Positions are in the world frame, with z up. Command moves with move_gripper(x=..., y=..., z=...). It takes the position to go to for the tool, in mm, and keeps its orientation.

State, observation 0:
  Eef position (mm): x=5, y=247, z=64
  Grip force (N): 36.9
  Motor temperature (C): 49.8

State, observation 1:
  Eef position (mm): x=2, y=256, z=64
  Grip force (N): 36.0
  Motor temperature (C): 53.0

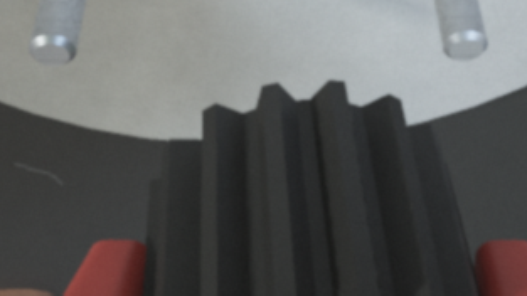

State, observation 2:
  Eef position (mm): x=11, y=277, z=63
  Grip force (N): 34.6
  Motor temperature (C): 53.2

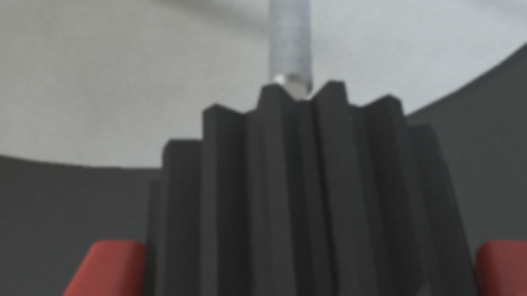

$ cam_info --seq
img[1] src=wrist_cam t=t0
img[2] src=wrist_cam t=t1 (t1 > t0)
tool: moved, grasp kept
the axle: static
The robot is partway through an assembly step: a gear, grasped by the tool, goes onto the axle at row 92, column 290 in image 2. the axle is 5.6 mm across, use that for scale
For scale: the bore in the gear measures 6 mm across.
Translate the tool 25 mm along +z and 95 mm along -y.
move_gripper(x=11, y=182, z=88)

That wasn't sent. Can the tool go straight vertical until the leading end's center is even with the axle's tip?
move_gripper(x=11, y=277, z=47)

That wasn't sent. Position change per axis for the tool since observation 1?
x=9, y=21, z=-1
